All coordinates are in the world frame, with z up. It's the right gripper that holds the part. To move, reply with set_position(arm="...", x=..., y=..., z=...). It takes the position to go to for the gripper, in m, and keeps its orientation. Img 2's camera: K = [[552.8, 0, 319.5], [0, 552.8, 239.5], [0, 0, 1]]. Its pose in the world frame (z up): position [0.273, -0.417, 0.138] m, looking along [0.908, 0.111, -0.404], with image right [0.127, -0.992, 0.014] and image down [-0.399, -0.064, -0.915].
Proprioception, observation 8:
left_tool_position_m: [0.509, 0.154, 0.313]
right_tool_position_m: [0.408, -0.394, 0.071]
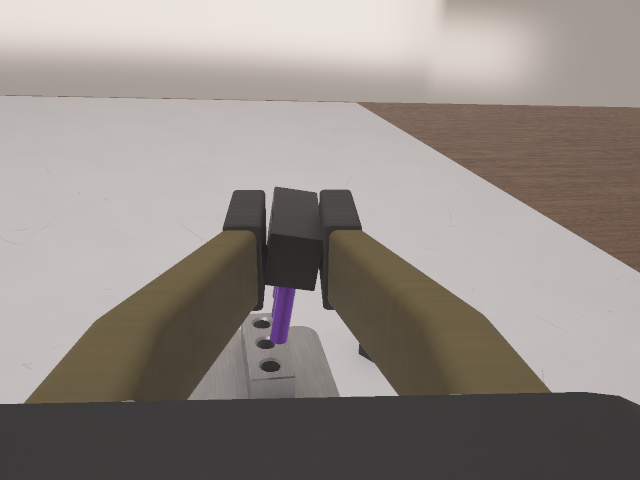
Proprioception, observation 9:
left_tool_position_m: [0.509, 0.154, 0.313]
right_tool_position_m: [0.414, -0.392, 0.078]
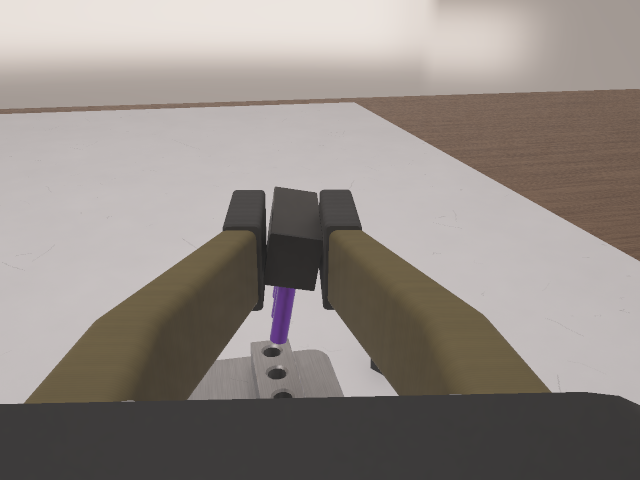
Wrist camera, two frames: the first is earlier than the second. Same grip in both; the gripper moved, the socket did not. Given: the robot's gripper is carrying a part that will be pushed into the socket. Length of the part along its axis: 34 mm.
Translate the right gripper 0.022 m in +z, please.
set_position(arm="right", x=0.414, y=-0.392, z=0.100)
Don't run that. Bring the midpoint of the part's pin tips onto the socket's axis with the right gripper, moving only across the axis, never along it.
set_position(arm="right", x=0.420, y=-0.390, z=0.078)
